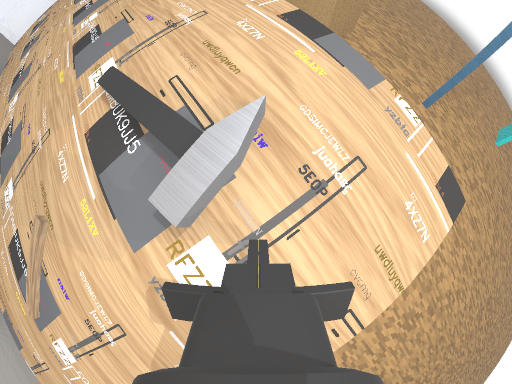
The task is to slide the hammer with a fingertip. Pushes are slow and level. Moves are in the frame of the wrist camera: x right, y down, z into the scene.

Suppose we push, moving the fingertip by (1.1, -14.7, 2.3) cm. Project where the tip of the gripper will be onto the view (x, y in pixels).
(269, 70)

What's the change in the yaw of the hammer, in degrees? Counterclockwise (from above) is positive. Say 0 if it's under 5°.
0
